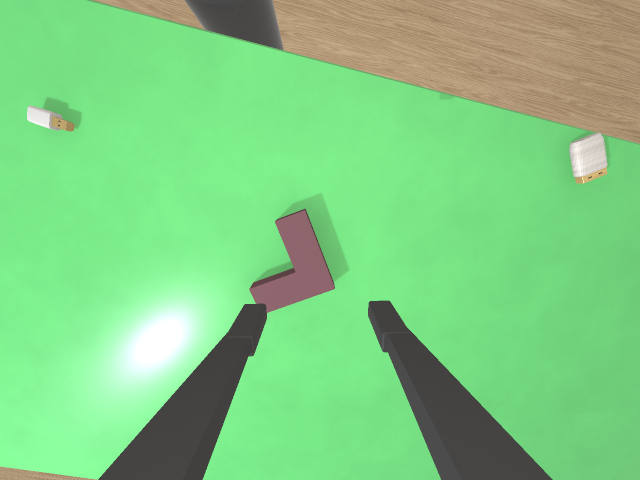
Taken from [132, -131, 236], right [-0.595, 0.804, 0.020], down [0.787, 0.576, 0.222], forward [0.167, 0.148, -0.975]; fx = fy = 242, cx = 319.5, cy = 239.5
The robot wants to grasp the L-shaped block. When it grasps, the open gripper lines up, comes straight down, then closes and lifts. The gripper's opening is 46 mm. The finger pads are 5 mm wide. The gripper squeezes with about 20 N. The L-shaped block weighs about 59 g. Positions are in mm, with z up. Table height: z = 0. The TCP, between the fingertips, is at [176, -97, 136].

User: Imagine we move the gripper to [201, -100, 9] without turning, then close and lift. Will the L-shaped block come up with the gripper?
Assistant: No.

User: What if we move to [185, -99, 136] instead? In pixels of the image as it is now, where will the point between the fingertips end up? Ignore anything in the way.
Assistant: [303, 321]

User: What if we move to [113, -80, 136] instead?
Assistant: [439, 220]

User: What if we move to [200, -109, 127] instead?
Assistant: [269, 321]

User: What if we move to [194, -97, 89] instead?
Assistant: [301, 293]

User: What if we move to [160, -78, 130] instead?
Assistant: [368, 300]

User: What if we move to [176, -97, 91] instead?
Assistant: [316, 274]

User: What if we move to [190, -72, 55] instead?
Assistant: [331, 288]

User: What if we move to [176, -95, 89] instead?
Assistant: [319, 275]
